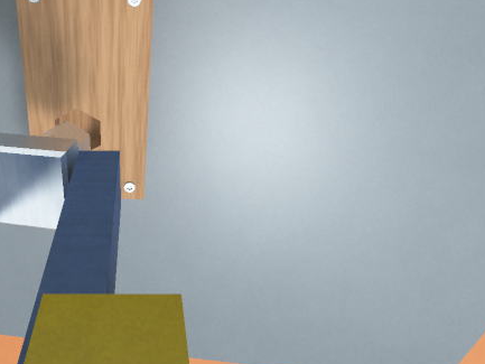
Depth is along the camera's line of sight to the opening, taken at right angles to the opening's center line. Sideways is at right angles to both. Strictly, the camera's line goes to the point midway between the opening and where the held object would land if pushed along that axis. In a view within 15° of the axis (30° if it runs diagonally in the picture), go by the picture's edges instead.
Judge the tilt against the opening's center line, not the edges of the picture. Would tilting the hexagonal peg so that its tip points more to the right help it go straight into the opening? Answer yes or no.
no
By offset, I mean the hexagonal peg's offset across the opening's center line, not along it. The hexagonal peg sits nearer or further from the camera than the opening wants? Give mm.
Nearer, 4.5 mm.
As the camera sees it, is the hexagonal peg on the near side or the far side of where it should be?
the near side
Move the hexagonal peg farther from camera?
Yes
